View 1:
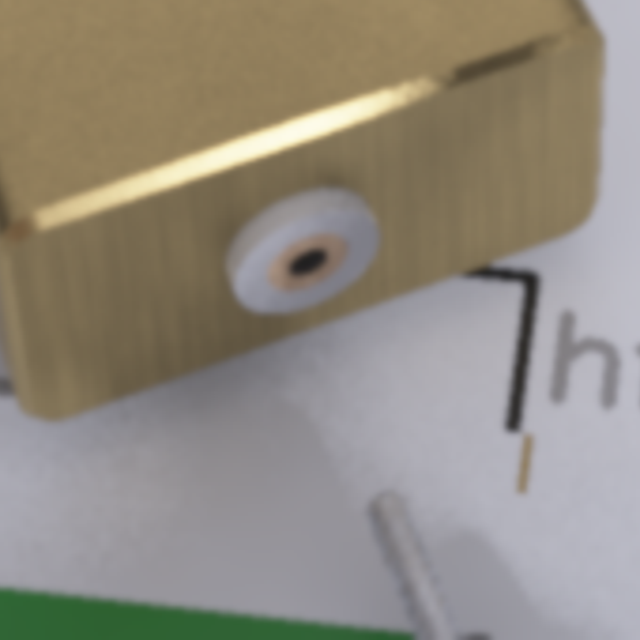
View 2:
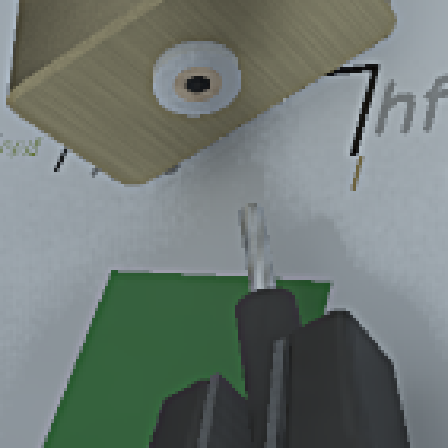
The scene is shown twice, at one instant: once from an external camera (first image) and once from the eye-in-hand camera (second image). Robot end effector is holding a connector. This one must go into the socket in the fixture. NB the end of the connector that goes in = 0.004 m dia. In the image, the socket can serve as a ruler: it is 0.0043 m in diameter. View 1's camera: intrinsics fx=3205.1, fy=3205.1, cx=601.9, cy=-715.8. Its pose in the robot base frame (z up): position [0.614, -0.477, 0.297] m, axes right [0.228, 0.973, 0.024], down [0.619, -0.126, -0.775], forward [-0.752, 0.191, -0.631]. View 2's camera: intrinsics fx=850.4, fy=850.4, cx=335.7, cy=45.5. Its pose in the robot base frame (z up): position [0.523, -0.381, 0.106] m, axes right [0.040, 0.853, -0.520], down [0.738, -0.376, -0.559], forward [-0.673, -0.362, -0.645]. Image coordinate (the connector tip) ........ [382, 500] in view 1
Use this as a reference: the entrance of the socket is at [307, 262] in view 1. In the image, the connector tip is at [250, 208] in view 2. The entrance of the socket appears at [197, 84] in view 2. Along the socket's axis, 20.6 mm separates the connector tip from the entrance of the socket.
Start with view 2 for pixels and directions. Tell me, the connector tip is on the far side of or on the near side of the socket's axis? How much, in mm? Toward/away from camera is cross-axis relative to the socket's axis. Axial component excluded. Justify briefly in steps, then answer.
View 2: leading end at [250, 208], socket at [197, 84]
View 1: leading end at [382, 500], socket at [307, 262]
Let g be the gap along the axis, d the offset away from view 2's camera, and s the offset to the right in view 2
s ≈ 5.8 mm
In view 2 it looks 21.2 mm out along the axis: 0.69 g + 0.72 d - 0.02 s = 21.2
In view 1 it looks -2.4 mm across the axis (right is positive): -0.68 d + 0.73 s = -2.4
Solving: g = 20.7 mm, d = 9.8 mm
So: 9.8 mm to the far side
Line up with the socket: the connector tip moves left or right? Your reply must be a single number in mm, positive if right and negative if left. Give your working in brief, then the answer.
Leading end at [250, 208], socket at [197, 84]
Gap along the axis ≈ 20.6 mm
Pushed straight in, it lands at [236, 118]
Its miss has a component of 33.4 px right
Scale that way ≈ 5.72 px/mm
Offset = 33.4 / 5.72 = 5.8 mm
So: -5.8
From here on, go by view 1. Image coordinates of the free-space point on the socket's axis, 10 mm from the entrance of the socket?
[342, 344]
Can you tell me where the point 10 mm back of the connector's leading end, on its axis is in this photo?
[420, 590]
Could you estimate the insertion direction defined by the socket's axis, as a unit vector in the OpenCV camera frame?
[-0.41, -0.58, 0.70]
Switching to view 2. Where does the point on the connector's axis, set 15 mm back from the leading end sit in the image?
[263, 288]
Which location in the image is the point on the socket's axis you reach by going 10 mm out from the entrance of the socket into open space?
[202, 126]
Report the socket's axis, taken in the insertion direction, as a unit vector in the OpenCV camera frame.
[-0.20, -0.66, 0.73]
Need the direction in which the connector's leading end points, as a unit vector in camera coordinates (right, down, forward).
[-0.20, -0.66, 0.73]
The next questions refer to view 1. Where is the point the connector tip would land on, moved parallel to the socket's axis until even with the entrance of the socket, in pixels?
[309, 328]
